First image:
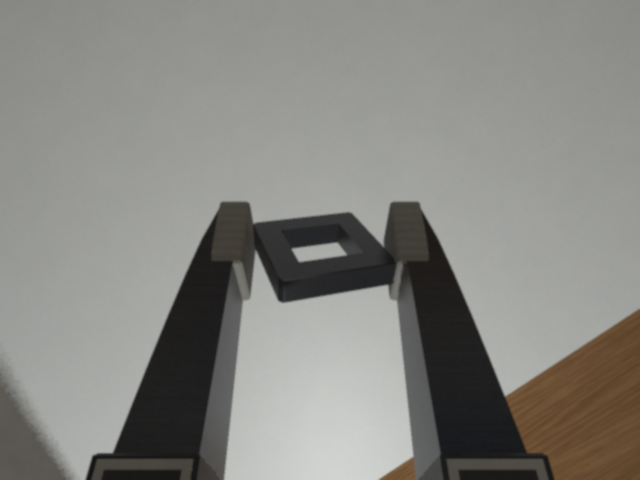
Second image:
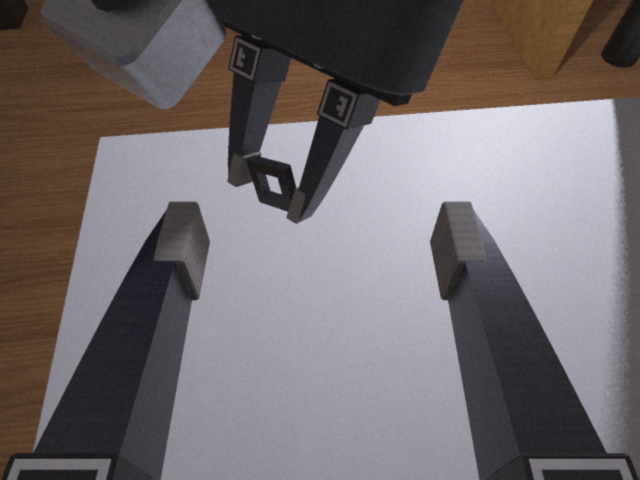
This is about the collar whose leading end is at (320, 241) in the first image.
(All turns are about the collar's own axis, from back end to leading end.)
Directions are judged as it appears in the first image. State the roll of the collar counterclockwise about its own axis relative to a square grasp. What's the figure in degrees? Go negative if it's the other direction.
19
